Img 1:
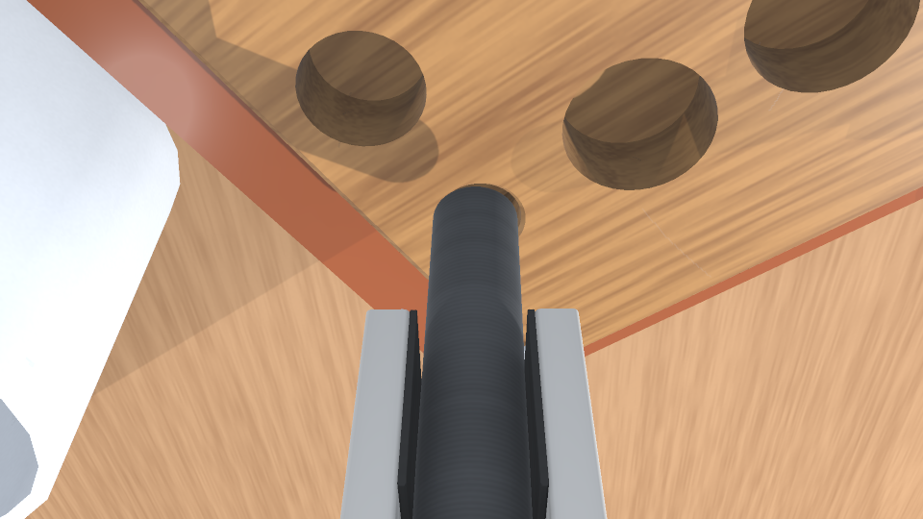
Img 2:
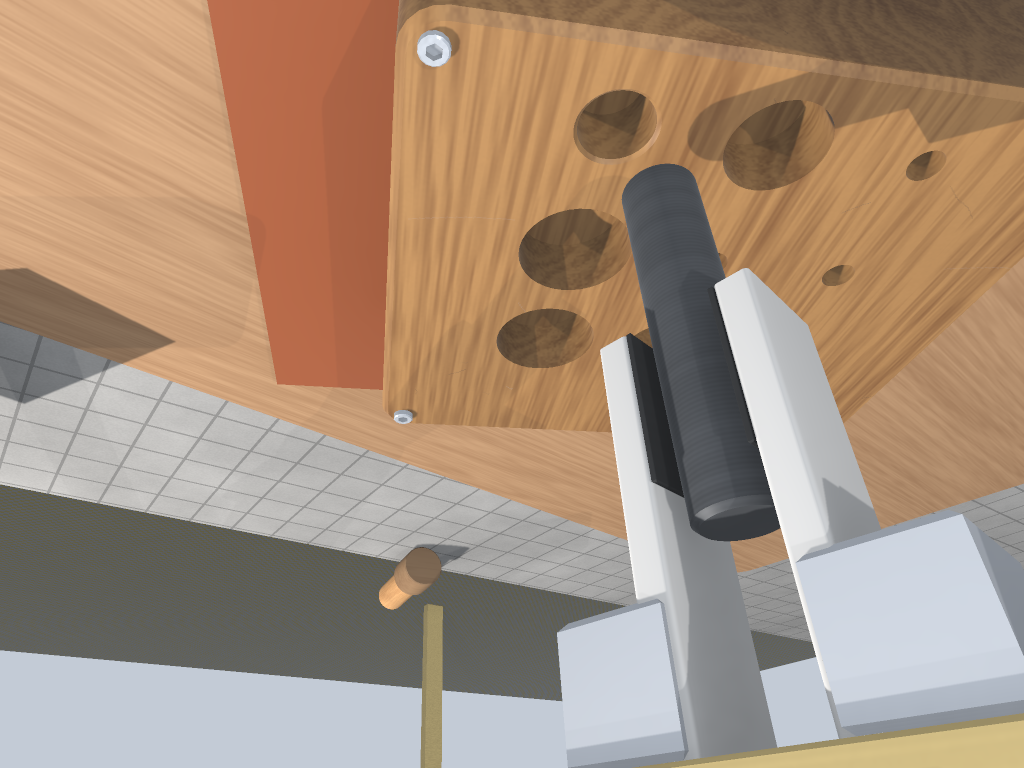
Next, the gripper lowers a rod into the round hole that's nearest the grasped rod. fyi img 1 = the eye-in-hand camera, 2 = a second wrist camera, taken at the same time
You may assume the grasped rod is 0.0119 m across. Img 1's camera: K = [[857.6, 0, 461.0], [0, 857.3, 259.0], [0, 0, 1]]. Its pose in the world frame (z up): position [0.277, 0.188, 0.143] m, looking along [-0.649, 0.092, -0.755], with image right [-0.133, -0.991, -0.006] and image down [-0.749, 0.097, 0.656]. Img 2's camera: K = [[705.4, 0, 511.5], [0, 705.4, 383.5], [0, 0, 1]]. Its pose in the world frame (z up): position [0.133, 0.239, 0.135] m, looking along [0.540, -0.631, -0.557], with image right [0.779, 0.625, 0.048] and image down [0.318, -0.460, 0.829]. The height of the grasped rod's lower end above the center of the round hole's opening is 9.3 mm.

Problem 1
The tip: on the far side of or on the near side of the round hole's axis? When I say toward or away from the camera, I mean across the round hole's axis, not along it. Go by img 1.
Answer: near side
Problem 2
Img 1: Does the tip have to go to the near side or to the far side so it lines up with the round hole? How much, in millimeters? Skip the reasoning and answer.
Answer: far side, 8 mm
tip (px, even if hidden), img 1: (475, 217)
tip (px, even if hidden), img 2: (658, 190)
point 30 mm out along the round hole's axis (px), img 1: (482, 363)
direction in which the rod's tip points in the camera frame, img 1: [0.02, -0.66, 0.75]
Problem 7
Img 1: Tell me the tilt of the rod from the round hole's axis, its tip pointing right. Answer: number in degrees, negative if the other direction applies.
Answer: +1
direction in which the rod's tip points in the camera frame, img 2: [-0.06, -0.82, 0.57]
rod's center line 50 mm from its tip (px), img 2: (729, 469)
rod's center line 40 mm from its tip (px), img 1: (472, 450)
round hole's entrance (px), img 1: (479, 219)
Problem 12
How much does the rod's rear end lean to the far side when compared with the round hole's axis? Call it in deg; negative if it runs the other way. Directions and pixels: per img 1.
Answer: 0
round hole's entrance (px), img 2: (617, 128)
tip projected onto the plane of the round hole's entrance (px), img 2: (649, 153)
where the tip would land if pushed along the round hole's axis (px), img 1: (474, 178)
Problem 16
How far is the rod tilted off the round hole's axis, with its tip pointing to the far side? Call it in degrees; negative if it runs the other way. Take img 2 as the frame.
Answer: 0
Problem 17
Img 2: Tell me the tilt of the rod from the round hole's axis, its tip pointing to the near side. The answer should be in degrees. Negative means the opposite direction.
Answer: 0
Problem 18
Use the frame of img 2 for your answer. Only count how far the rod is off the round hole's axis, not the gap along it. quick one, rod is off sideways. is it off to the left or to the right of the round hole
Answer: to the right
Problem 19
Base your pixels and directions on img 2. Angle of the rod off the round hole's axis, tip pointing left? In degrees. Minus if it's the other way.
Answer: +1
